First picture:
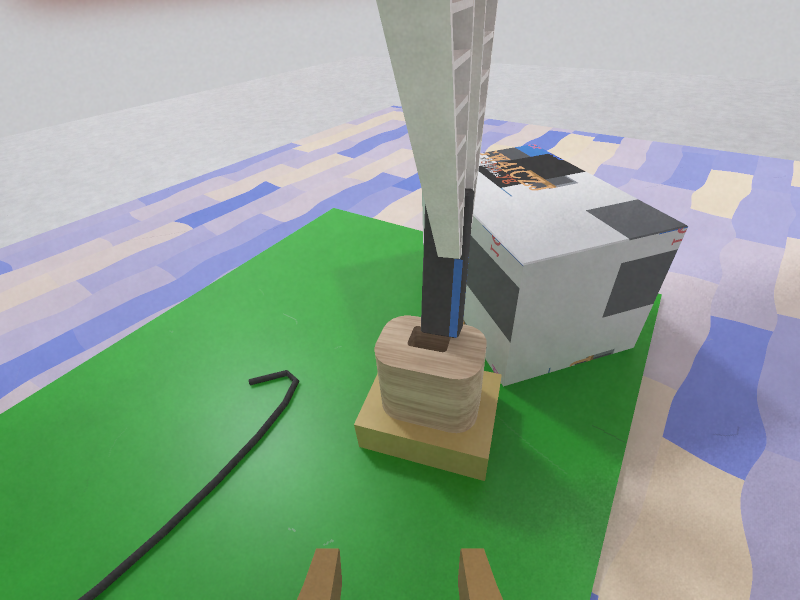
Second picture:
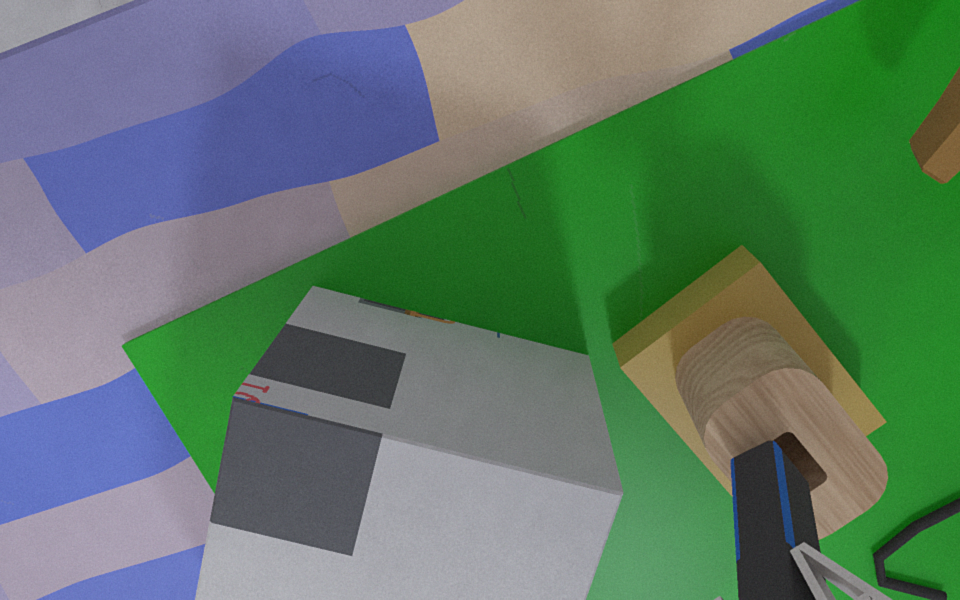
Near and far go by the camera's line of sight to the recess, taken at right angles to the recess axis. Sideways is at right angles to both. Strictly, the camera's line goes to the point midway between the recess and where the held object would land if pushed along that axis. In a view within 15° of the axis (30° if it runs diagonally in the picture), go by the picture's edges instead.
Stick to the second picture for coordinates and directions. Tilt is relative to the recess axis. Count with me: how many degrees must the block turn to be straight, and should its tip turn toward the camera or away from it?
3 degrees, away from the camera.

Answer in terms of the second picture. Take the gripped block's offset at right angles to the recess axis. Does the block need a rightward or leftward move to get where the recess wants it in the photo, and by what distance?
Rightward, 3.7 mm

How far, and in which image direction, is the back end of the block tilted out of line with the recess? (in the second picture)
15° to the left

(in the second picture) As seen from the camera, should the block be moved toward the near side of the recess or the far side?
far
